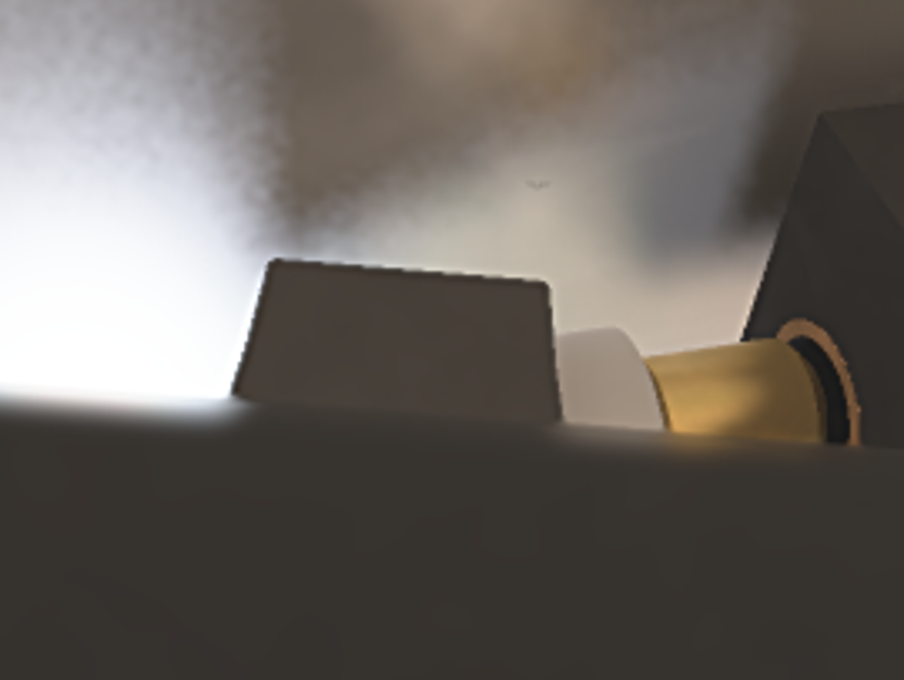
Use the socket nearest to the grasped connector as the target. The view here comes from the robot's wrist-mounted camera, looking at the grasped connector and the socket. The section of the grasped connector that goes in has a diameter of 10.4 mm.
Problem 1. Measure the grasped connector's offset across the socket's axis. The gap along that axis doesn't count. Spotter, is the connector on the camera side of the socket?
No
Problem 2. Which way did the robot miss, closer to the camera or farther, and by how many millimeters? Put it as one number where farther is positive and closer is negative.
+1.0 mm
